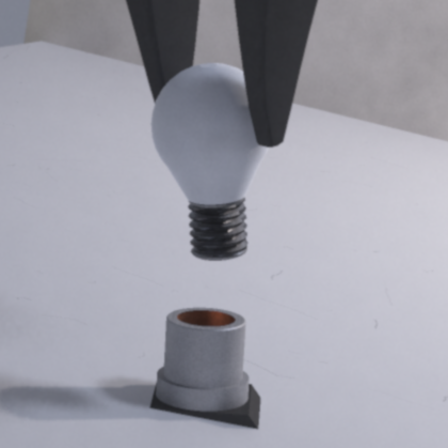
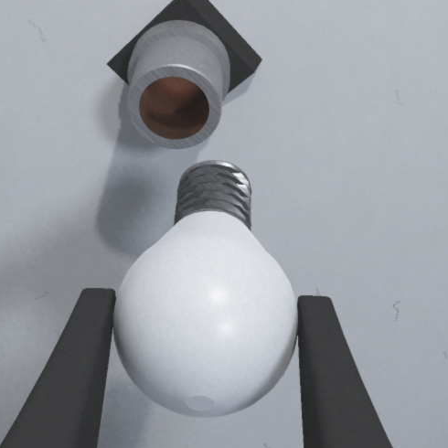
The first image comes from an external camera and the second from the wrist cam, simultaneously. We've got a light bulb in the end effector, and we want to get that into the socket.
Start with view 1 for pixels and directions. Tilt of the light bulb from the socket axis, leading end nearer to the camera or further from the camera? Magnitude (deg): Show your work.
Leading end at (219, 252)
50 mm back along its center line: (209, 81)
If it were straight, that would be at (229, 78)
The difference has a component of 2.3 px nearer to the camera
At about 0.56 px/mm, that's 2.3 / 0.56 = 4.1 mm
Its tail end leans asin(4.1 / 50) = 5° that way, so its leading end points further from the camera
So: 5° further

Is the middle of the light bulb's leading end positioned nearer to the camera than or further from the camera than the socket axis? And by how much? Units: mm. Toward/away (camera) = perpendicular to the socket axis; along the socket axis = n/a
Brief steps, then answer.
View 1: leading end at (219, 252), socket at (206, 318)
View 2: leading end at (214, 186), socket at (174, 108)
Let g be the gap along the axis, d the offset away from view 1's camera, and s the offset to the right in view 1
s ≈ 2.8 mm
In view 1 it looks 19.3 mm out along the axis: 0.96 g + 0.28 d = 19.3
In view 2 it looks 11.8 mm across the axis (right is positive): -0.8 d + 0.59 s = 11.8
Solving: g = 23.8 mm, d = -12.7 mm
So: 12.7 mm nearer

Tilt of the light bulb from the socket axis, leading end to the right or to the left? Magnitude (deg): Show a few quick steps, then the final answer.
Leading end at (219, 252)
50 mm back along its center line: (209, 81)
If it were straight, that would be at (229, 78)
The difference has a component of 20.1 px to the left
At about 3.57 px/mm, that's 20.1 / 3.57 = 5.6 mm
Its tail end leans asin(5.6 / 50) = 6° that way, so its leading end points to the right
So: 6° right

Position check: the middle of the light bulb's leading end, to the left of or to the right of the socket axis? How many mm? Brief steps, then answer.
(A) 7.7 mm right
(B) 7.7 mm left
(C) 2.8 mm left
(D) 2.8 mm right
Leading end at (219, 252), socket at (206, 318)
Gap along the axis ≈ 23.8 mm
Pushed straight in, it lands at (214, 330)
Its miss has a component of 9.4 px to the right
Scale that way ≈ 3.37 px/mm
Offset = 9.4 / 3.37 = 2.8 mm
So: D
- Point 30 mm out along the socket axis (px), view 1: (211, 220)
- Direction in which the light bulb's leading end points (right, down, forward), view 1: [0.08, 0.92, 0.39]
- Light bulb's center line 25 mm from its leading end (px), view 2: (209, 269)
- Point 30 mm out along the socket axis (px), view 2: (164, 174)
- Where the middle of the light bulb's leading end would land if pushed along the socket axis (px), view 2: (216, 134)

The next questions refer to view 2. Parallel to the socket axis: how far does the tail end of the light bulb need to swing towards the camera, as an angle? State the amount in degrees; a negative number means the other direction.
8

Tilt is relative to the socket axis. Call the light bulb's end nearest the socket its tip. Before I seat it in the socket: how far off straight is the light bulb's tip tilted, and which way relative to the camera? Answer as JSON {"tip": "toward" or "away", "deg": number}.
{"tip": "toward", "deg": 8}
